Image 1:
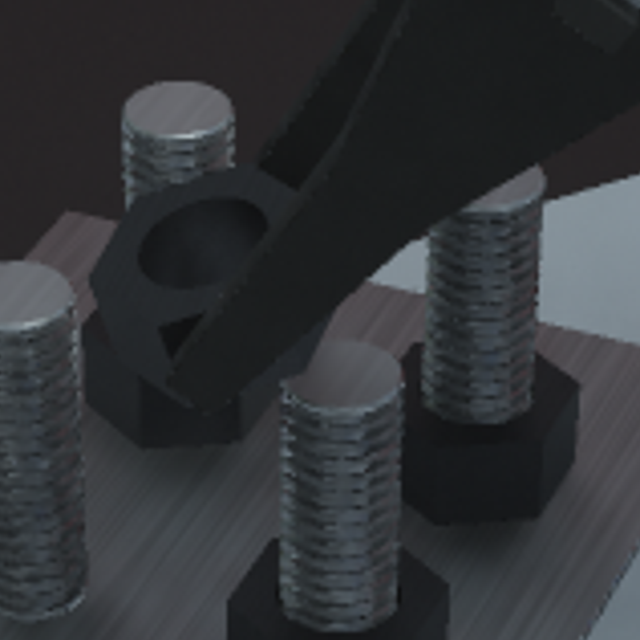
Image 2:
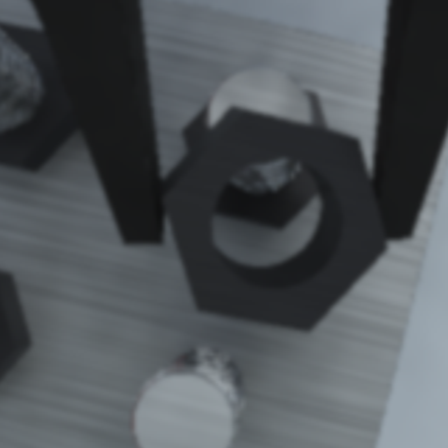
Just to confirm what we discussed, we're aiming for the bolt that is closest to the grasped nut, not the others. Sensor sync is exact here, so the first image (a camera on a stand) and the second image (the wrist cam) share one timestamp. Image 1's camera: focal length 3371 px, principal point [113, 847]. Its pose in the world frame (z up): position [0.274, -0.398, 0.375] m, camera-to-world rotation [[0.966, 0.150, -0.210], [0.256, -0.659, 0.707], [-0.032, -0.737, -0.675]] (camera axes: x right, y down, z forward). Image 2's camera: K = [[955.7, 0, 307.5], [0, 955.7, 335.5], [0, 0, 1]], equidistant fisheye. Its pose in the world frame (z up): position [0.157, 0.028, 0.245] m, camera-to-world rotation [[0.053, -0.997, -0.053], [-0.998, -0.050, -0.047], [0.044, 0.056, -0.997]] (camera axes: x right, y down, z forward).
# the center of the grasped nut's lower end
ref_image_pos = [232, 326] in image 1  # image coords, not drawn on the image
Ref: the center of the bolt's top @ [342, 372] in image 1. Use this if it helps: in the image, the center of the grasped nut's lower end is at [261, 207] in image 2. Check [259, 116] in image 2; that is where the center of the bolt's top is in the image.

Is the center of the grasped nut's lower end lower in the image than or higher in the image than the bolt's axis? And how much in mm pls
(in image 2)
Lower, 17.2 mm

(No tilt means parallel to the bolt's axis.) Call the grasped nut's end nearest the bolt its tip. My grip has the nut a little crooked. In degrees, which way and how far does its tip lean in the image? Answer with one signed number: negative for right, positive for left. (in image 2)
9°

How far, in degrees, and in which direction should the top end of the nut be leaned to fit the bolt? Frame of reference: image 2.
9° to the left

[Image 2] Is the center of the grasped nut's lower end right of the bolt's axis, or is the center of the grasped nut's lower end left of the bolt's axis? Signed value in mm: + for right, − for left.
0.5

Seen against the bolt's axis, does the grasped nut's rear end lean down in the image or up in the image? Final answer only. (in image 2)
Down

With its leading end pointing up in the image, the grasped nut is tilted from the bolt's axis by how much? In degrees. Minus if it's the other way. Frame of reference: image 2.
13

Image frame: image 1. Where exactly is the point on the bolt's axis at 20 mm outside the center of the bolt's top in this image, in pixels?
[344, 262]

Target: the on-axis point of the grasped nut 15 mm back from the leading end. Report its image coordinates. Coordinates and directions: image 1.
[206, 252]

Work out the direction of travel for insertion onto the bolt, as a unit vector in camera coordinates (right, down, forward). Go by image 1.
[0.03, 0.74, 0.68]

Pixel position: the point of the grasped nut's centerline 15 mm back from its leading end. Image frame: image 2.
[275, 222]

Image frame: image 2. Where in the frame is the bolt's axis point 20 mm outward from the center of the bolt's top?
[258, 94]

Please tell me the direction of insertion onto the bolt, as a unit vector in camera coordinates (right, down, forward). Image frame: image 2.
[-0.04, -0.06, 1.00]

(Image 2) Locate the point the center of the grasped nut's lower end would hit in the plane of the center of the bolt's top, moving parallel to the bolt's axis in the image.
[261, 210]

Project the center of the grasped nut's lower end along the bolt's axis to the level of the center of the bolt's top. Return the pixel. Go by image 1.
[232, 364]
